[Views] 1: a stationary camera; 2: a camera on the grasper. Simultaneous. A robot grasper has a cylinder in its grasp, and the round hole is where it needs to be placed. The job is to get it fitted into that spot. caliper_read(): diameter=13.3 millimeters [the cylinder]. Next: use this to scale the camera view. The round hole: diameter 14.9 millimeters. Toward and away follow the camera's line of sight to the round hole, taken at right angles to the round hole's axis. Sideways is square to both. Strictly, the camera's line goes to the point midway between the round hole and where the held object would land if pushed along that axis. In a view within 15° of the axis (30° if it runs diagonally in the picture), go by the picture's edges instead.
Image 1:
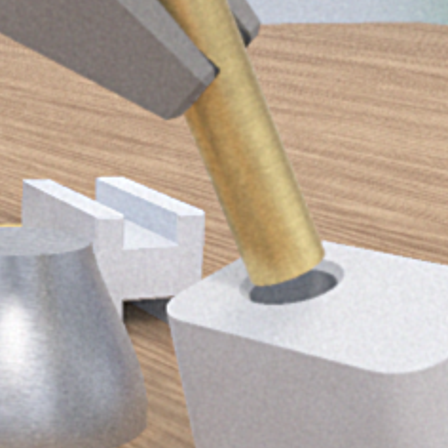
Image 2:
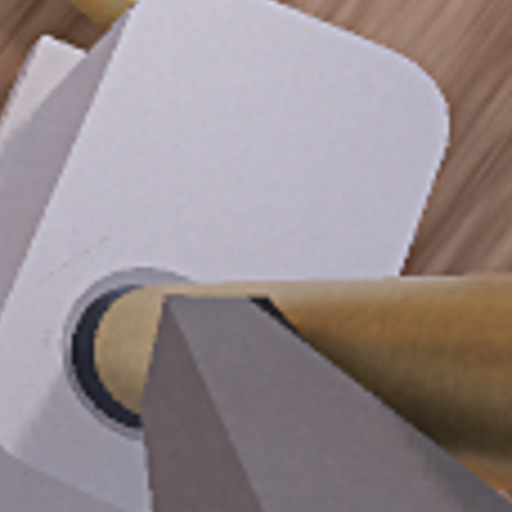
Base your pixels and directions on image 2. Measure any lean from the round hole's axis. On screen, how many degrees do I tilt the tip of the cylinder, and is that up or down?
10°, down
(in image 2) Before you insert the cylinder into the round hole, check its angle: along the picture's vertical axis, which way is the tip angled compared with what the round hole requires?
Up
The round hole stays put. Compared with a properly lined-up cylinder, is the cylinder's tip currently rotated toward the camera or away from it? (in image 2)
The tip is rotated 6° away from the camera.
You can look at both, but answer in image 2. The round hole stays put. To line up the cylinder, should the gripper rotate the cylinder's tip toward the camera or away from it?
Rotate the tip 6° toward the camera.
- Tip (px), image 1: (288, 266)
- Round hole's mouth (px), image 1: (291, 281)
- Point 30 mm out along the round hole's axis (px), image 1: (260, 110)
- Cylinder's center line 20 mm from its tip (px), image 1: (244, 156)
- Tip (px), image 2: (164, 351)
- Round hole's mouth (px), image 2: (152, 354)
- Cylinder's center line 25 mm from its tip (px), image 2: (287, 362)
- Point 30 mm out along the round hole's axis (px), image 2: (301, 290)
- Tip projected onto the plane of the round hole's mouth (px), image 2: (153, 356)
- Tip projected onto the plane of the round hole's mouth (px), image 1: (290, 281)
